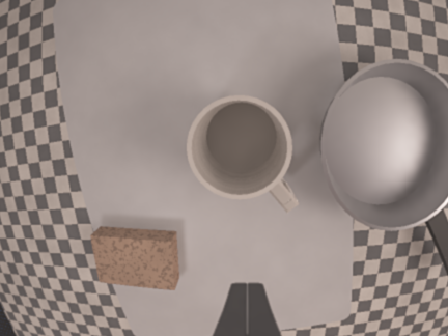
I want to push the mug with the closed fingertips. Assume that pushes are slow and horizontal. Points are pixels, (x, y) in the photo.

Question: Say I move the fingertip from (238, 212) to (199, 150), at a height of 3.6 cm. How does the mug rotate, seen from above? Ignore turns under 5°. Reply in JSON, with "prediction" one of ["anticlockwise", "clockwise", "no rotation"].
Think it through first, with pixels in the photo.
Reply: In the photo, it goes mostly up.
The center of mass is at (245, 146).
The push's line passes left of the center of mass.
Pushing up, left of the center of mass, turns it clockwise.
Answer: {"prediction": "clockwise"}
